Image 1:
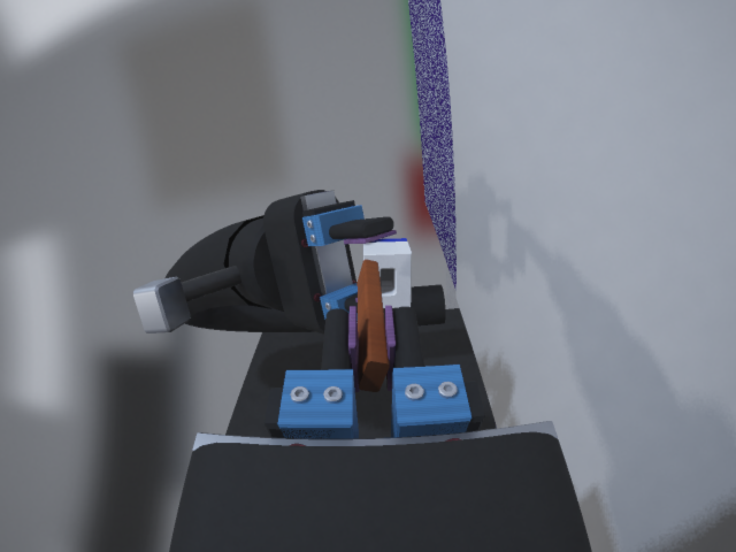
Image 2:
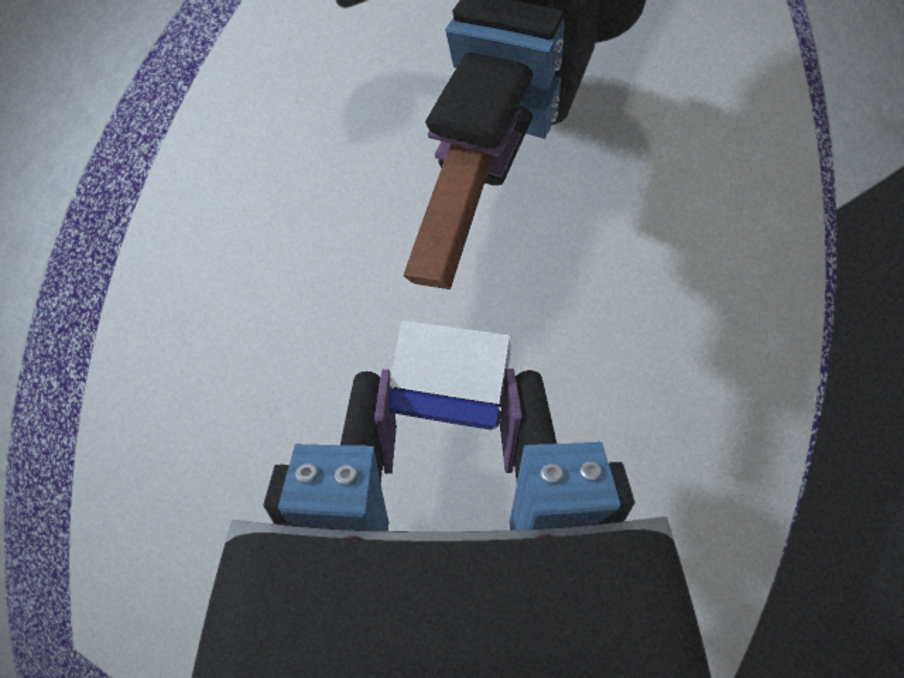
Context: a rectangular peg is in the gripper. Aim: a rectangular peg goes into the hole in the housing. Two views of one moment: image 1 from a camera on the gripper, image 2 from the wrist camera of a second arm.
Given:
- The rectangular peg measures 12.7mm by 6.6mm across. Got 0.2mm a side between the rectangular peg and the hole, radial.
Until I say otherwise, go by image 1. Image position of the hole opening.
(387, 282)
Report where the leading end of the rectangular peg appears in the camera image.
(367, 272)
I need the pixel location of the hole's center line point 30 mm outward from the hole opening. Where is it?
(392, 312)
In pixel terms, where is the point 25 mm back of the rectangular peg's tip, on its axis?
(369, 306)
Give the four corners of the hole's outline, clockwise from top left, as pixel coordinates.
(380, 269), (395, 268), (395, 294), (380, 294)
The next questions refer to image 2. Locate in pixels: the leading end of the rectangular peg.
(426, 282)
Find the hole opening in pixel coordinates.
(460, 335)
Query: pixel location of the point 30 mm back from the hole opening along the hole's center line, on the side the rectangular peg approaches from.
(476, 236)
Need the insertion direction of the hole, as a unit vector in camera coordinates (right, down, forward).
[-0.17, 0.97, -0.17]
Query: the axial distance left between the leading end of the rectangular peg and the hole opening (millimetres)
11.5
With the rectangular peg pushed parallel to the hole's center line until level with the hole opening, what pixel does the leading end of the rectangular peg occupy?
(418, 323)
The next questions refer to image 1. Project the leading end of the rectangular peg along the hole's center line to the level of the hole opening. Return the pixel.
(367, 263)
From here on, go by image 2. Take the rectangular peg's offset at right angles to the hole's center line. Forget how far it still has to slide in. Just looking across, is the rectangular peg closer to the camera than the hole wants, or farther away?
closer
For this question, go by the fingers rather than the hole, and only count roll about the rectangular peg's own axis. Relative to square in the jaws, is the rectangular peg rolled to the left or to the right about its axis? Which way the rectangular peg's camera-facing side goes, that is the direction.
Left
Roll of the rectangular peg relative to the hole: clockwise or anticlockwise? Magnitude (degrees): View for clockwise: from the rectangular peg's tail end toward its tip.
16 degrees clockwise
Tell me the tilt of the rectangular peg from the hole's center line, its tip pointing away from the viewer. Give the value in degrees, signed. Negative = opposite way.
1
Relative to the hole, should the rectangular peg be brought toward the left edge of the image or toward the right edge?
It should be brought toward the right edge.
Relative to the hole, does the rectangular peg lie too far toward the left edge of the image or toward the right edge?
It lies too far toward the left edge.
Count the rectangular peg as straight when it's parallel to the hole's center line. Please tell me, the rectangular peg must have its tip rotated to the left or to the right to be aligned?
To the right.
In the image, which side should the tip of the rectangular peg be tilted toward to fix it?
Right
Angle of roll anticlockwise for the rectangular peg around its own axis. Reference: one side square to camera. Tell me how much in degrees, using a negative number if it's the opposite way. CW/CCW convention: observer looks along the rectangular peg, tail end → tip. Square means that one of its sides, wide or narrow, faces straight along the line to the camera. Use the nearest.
-33
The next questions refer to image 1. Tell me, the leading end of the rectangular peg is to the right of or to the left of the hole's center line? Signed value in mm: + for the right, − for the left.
-8.7
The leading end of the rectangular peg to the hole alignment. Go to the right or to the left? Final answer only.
Right
